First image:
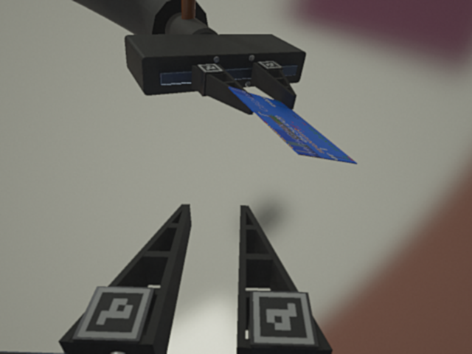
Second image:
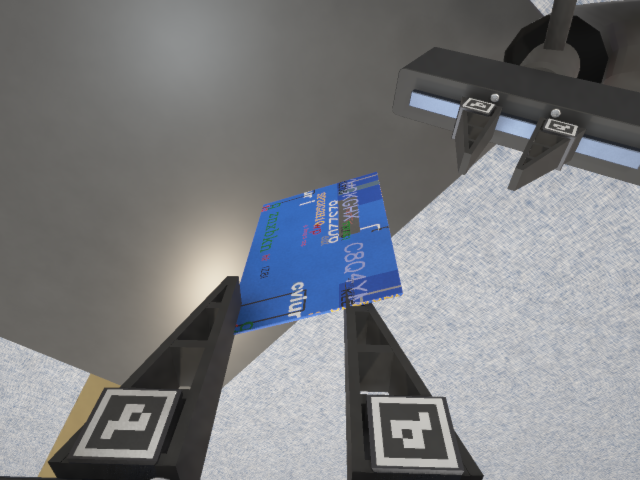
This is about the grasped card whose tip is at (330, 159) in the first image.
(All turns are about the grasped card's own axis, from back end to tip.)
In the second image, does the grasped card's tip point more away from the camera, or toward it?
Away
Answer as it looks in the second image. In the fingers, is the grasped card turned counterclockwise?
Yes
